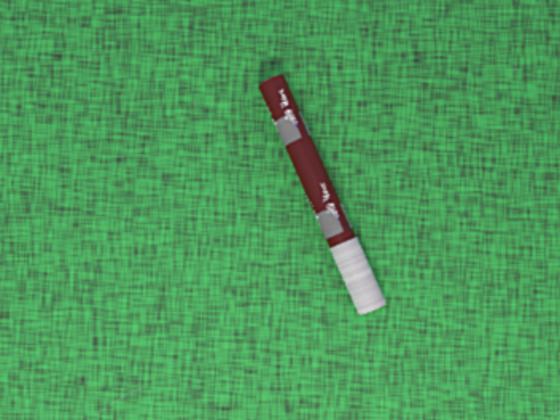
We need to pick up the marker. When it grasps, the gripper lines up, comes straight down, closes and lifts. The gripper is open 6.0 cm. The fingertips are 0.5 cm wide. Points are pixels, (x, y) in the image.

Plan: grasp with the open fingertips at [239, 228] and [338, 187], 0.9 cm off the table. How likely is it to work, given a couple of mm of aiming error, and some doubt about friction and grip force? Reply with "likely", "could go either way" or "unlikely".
could go either way
